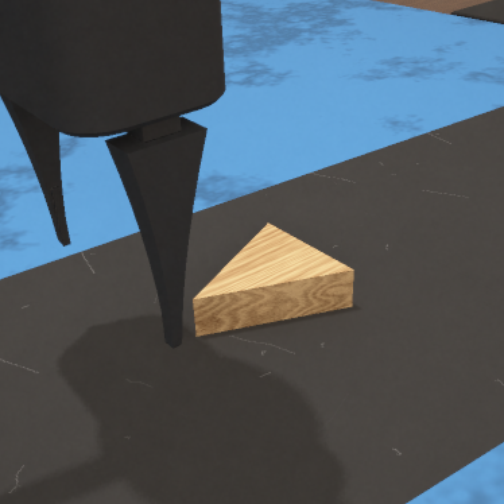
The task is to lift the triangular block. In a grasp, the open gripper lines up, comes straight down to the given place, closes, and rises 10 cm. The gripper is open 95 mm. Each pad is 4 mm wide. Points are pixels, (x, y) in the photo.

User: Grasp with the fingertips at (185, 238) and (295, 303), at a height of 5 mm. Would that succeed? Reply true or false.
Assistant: false
